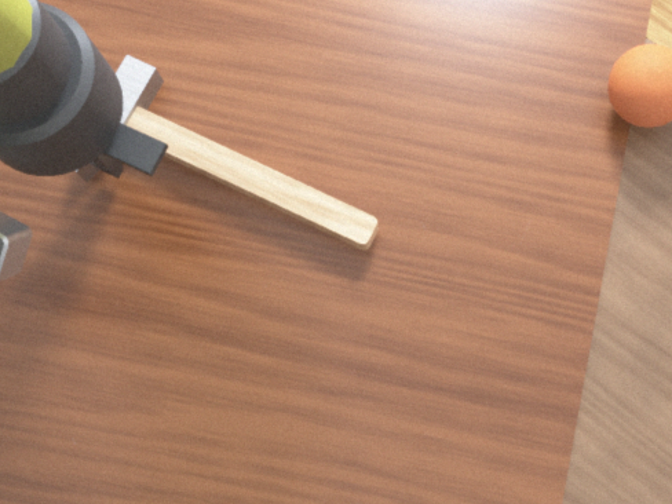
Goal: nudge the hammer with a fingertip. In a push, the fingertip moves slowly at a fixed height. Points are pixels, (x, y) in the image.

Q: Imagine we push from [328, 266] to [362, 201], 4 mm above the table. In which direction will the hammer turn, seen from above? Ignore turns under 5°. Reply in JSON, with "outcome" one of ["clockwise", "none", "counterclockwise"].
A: {"outcome": "counterclockwise"}
